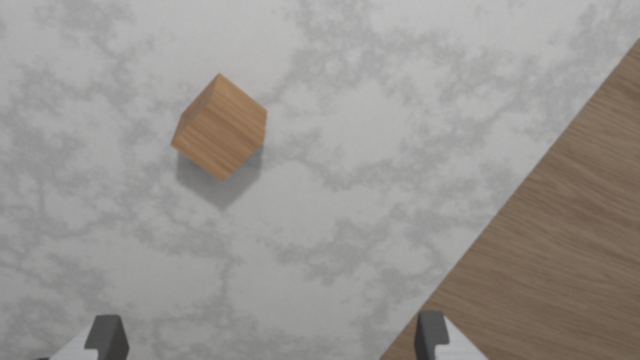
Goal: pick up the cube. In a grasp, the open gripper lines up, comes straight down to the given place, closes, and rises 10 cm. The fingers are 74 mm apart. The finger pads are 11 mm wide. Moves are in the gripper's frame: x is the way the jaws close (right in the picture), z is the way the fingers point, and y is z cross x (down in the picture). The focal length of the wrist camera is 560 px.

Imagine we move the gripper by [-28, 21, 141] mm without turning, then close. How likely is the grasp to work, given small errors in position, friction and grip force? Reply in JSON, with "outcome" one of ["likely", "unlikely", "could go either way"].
{"outcome": "likely"}

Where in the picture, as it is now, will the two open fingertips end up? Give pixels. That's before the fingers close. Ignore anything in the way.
[152, 129] and [306, 128]

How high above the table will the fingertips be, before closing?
18 mm

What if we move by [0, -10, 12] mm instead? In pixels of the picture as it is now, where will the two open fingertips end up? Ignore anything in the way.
[130, 268] and [412, 265]

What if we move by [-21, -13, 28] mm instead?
[68, 222] and [331, 219]

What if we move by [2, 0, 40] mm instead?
[166, 230] and [402, 228]

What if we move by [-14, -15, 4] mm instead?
[59, 280] and [362, 276]

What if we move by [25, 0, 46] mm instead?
[242, 217] and [471, 215]
